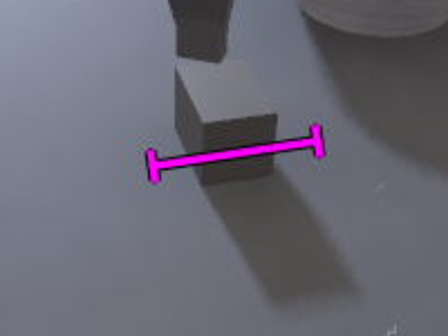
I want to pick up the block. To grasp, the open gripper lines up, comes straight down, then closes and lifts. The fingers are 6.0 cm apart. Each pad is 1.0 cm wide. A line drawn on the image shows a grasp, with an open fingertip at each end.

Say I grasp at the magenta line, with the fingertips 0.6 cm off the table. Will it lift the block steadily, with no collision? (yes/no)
yes
